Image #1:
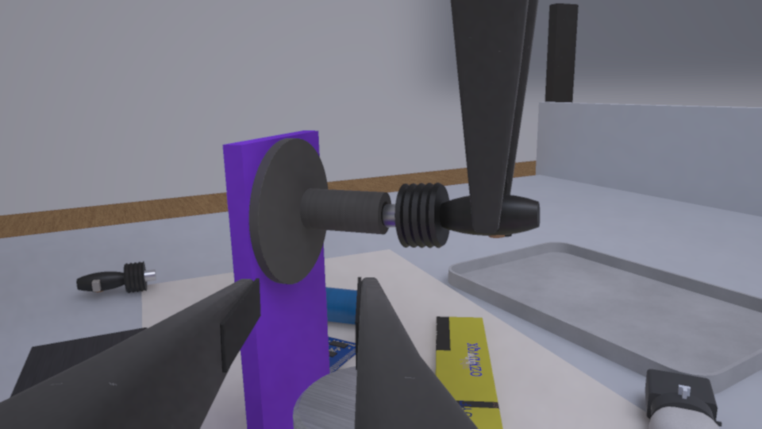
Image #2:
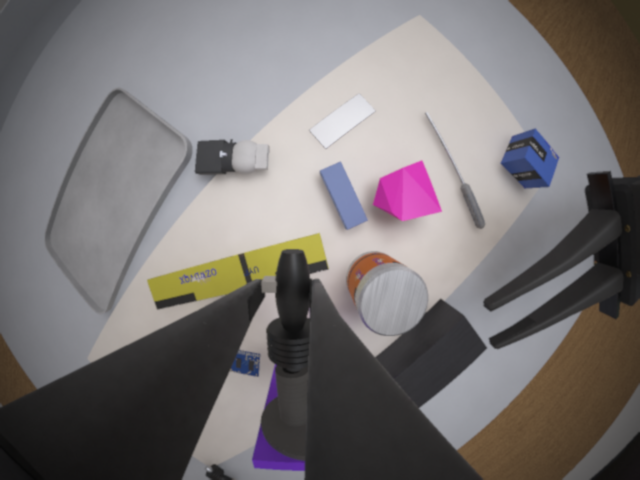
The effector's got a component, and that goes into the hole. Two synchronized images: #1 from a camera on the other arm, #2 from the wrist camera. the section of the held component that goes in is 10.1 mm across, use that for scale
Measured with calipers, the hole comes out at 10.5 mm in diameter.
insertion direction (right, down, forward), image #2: [0.01, 0.99, 0.14]
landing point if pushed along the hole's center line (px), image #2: (294,367)
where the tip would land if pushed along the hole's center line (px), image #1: (384,215)
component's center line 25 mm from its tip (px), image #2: (293,326)
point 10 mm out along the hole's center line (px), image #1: (407,214)
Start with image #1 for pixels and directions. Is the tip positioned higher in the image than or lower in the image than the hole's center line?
lower
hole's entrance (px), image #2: (291,368)
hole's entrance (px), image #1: (385,213)
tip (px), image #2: (294,366)
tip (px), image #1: (386,215)
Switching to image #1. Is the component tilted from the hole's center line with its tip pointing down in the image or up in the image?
down
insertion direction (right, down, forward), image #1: [-0.94, -0.06, 0.33]
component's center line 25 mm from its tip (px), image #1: (442,215)
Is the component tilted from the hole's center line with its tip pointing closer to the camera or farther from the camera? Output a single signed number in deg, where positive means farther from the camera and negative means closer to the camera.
3
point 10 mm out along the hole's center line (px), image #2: (291,352)
